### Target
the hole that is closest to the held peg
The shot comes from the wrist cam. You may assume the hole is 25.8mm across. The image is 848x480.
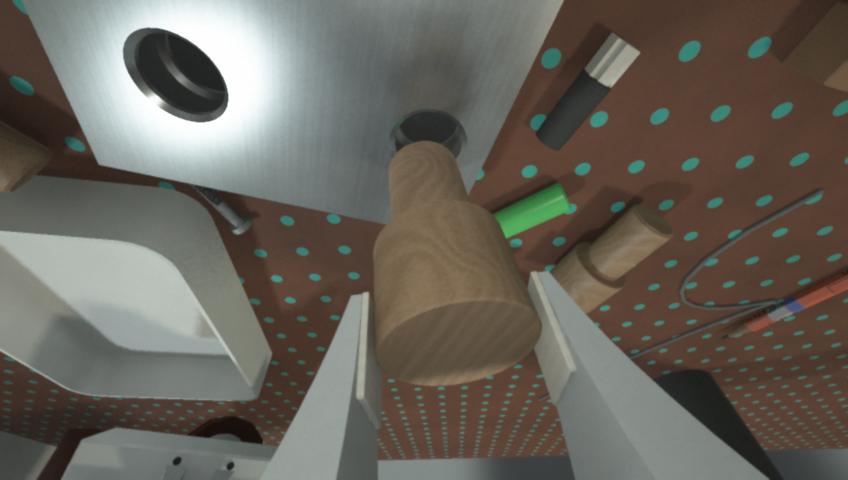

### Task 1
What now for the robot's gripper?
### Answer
Tilt the held peg's tail end 7.1 degrees left and 2.6 degrees to the far side, pivoting on its tip. Move the held peg 2 mm right and 3 mm to the near side. Then slide it straight in.
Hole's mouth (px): (428, 146)
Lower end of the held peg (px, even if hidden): (422, 170)
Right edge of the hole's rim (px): (462, 147)
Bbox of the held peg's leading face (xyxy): [392, 143, 452, 194]
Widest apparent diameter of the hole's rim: 68 px
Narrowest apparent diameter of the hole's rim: 60 px
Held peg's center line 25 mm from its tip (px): (432, 214)
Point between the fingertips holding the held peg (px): (451, 302)
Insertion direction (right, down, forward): [-0.01, -0.72, 0.69]
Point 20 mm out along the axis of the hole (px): (428, 178)
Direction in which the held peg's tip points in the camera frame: [-0.14, -0.69, 0.71]
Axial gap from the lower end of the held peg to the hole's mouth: 11 mm
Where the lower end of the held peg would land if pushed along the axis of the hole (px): (423, 154)
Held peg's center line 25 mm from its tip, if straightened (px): (422, 217)
